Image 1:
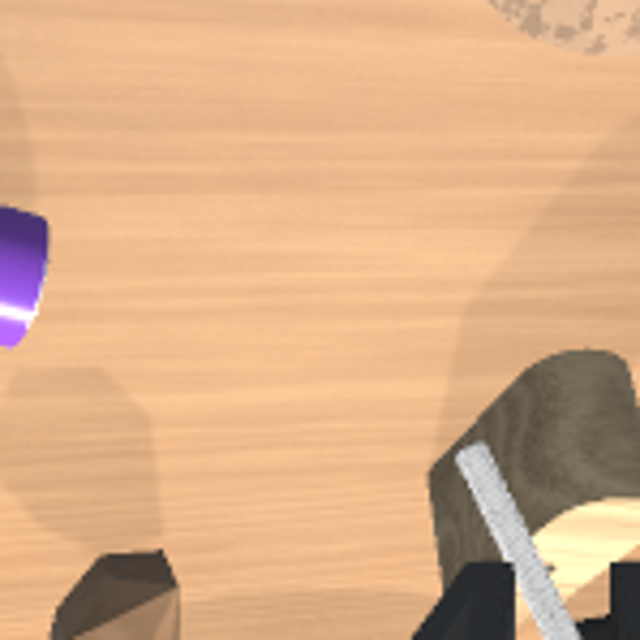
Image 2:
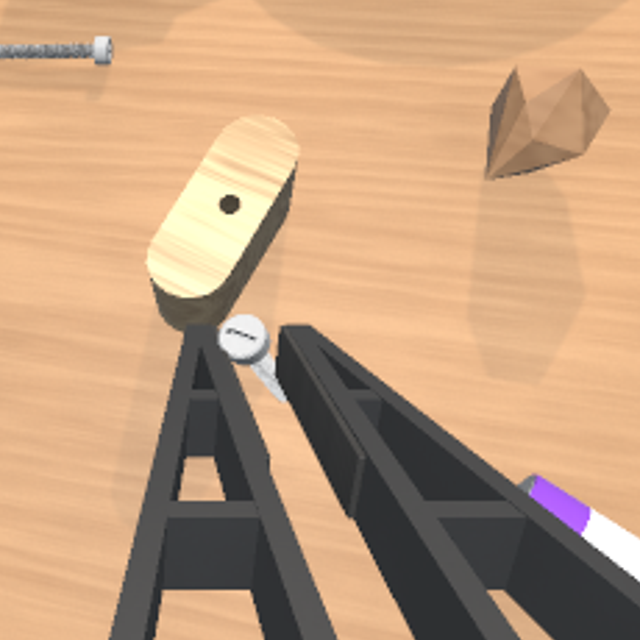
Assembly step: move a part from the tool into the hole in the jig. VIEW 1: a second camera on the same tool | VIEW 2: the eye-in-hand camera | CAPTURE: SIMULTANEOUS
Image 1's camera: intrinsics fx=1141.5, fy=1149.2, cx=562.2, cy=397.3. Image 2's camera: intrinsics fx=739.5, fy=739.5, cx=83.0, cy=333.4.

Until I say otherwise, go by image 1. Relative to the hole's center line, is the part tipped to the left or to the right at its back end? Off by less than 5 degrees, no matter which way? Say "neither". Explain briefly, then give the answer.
Tip at (470, 450)
20 mm back along its center line: (544, 601)
If it were straight, that would be at (496, 612)
The difference has a component of 49.2 px to the right
At about 9.2 px/mm, that's 49.2 / 9.2 = 5.3 mm
Its back end leans asin(5.3 / 20) = 15° that way, so its tip points to the left
=> right
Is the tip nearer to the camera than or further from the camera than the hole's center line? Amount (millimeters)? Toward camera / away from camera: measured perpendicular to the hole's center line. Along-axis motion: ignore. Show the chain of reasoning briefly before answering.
Image 1: tip at (470, 450), hole at (540, 570)
Image 2: tip at (284, 392), hole at (229, 204)
Let g be the gap along the axis, d the offset away from image 1's camera, and s the offset to the right in image 1
s ≈ -6.4 mm
In image 1 it looks -15.1 mm out along the axis: 0.93 g + 0.37 d + 0.01 s = -15.1
In image 2 it looks -36.2 mm out along the axis: 0.47 g + 0.88 d - 0.09 s = -36.2
Solving: g = 0.6 mm, d = -42.1 mm
=> 42.1 mm nearer
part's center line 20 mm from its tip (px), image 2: (259, 359)
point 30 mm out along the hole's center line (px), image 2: (230, 123)
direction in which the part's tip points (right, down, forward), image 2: [0.44, 0.35, 0.83]
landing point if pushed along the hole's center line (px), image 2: (284, 393)
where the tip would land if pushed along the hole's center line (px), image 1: (469, 445)
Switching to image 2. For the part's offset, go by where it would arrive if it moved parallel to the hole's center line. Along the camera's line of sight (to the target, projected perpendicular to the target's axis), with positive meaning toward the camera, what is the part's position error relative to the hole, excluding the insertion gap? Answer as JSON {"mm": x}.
{"mm": 40.2}
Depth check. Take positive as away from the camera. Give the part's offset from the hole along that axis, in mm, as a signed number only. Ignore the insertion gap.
-40.2
